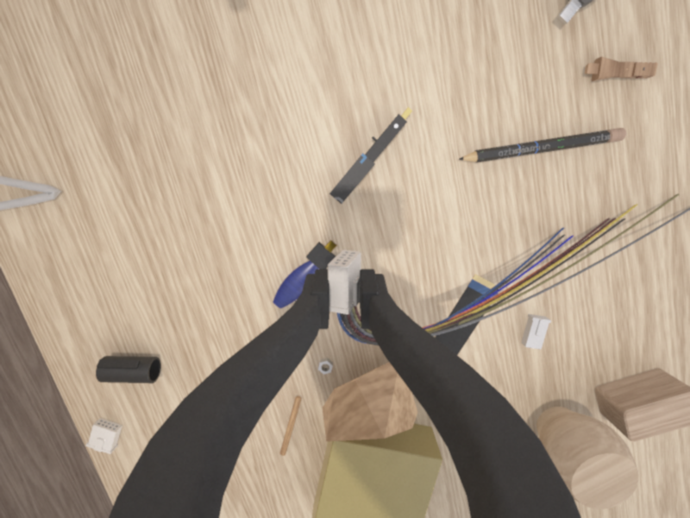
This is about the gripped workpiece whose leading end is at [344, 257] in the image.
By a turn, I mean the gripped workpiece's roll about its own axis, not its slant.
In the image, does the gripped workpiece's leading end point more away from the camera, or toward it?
Toward

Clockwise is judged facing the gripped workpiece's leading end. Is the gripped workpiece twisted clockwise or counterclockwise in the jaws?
Clockwise
